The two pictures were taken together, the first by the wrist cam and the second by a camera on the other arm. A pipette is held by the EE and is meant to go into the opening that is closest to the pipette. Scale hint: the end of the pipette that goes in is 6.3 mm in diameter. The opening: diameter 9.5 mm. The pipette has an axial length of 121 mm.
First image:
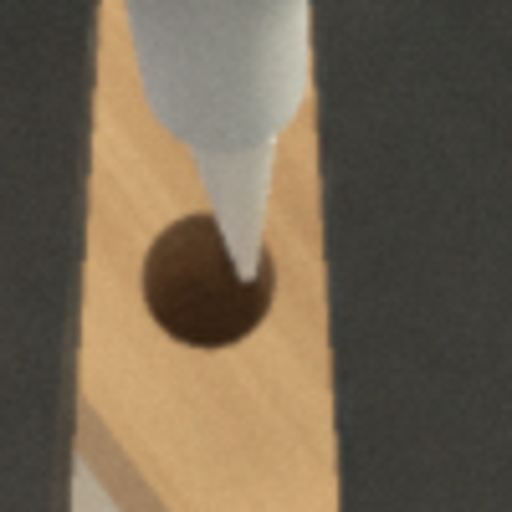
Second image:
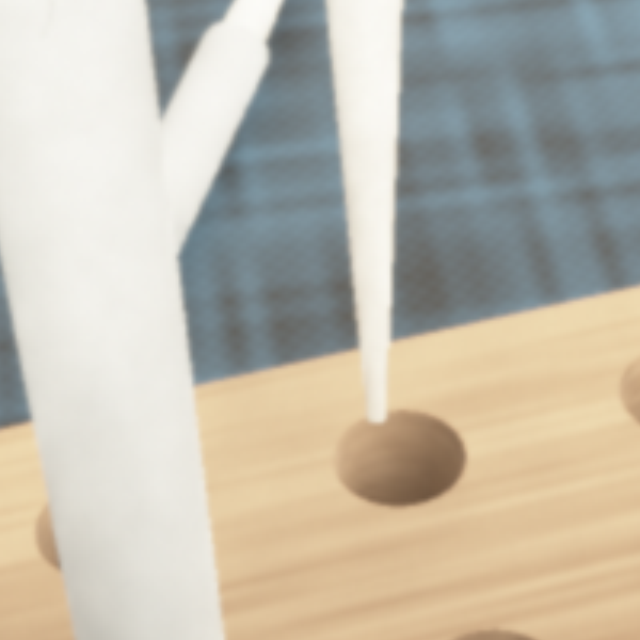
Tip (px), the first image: (247, 270)
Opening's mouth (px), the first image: (208, 279)
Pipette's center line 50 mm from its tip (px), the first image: (227, 92)
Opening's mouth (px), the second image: (399, 457)
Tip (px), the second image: (376, 416)
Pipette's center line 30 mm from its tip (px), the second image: (365, 50)
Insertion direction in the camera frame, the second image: [0.04, 0.70, 0.71]
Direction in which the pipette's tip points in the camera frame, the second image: [0.03, 0.73, 0.69]
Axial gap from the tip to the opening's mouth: 6.4 mm
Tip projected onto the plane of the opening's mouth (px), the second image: (379, 481)
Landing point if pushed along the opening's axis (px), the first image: (246, 287)

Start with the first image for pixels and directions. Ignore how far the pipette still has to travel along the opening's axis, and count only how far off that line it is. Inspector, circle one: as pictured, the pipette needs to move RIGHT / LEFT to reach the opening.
Left

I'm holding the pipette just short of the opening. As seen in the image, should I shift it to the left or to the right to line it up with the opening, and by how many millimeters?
To the left, 2.6 mm

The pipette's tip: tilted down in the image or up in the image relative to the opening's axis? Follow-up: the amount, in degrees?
0 deg

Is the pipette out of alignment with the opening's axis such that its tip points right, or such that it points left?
Right
